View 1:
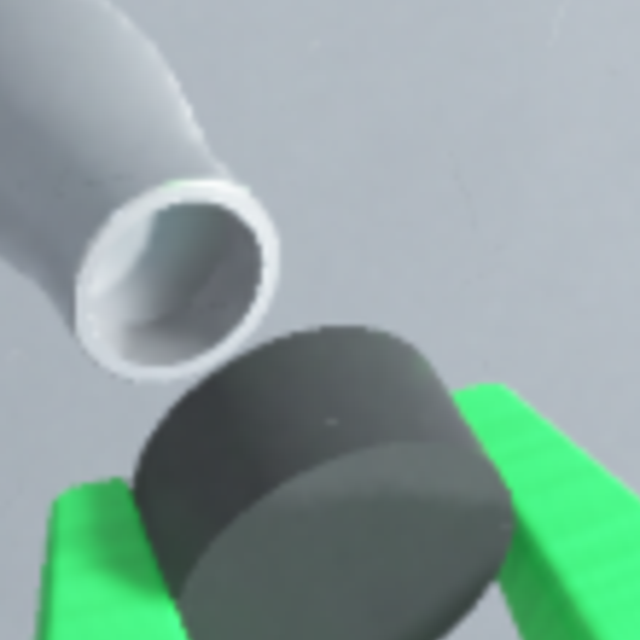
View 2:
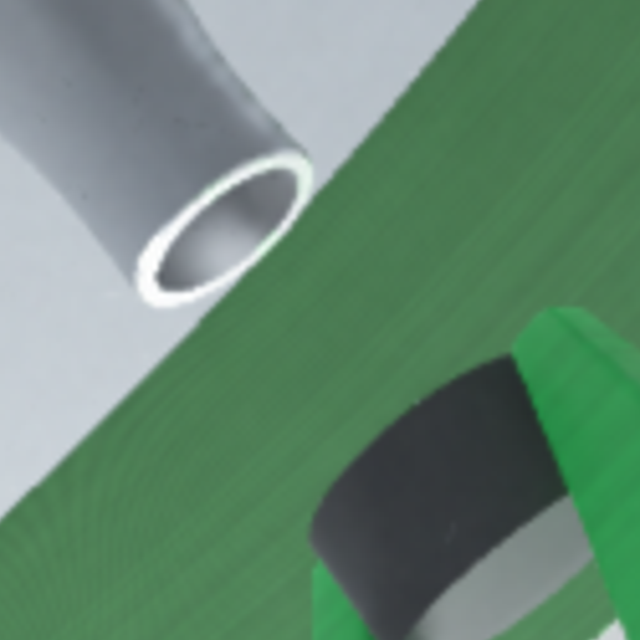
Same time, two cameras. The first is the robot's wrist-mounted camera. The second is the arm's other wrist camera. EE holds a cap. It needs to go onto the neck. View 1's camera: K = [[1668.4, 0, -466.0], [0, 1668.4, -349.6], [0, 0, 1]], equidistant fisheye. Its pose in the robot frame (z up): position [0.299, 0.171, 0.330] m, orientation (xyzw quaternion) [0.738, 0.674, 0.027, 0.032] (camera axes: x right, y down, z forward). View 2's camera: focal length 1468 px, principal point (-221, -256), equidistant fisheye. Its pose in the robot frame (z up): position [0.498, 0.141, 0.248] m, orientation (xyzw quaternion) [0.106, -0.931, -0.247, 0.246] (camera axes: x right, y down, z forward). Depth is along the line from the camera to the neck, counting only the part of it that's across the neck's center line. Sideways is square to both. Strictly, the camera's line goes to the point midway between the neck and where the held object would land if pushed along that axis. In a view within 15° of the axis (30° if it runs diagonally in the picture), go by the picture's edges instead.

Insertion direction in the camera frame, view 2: [-0.41, -0.51, 0.76]

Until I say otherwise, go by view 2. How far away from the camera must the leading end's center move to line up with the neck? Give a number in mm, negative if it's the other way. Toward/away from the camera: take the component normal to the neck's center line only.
1.3

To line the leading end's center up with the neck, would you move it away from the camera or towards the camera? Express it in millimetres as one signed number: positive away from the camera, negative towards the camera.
1.3
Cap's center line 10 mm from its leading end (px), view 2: (491, 531)

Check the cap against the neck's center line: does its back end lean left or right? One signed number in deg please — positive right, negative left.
-1.0

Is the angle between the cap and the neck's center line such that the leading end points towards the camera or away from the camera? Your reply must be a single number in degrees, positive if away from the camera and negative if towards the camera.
8.5
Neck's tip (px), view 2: (228, 232)
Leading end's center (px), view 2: (431, 456)
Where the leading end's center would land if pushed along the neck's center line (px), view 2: (236, 220)
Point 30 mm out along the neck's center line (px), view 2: (401, 442)
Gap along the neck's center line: 33.5 mm
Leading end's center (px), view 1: (289, 459)
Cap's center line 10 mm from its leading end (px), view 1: (326, 535)
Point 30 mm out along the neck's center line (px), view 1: (294, 432)
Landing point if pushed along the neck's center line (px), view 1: (160, 291)
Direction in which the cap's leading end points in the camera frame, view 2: [-0.31, -0.43, 0.84]
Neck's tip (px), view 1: (178, 286)
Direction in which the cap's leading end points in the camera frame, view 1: [0.06, -0.22, 0.97]

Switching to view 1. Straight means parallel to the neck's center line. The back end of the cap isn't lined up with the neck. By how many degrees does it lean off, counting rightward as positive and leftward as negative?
-7.7°
